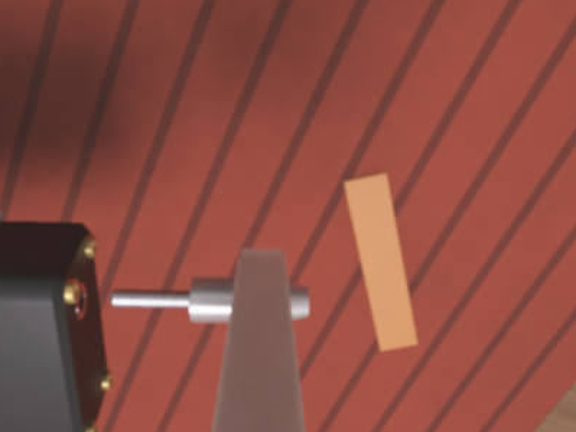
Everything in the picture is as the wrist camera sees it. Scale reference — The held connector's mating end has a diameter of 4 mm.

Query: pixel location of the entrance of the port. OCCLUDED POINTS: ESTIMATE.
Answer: (81, 301)
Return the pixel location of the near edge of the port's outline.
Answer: (78, 301)
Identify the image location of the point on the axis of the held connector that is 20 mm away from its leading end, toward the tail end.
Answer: (201, 299)
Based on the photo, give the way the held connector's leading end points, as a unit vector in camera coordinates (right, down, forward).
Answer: [-1.00, -0.02, -0.01]
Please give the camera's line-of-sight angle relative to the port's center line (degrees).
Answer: 76
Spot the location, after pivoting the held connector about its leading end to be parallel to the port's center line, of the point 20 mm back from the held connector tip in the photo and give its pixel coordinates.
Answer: (201, 299)
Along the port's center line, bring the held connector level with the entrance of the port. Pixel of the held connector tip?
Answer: (84, 297)
